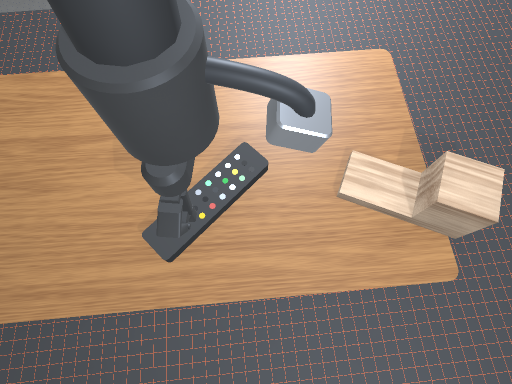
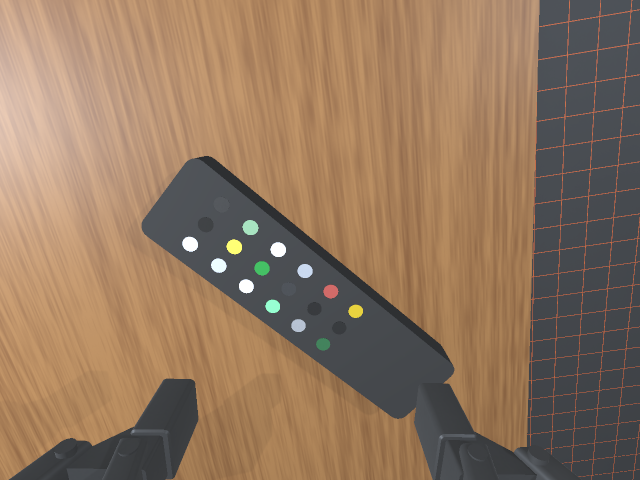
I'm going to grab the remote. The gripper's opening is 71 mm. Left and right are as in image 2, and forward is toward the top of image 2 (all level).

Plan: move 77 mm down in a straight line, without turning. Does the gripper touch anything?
Yes
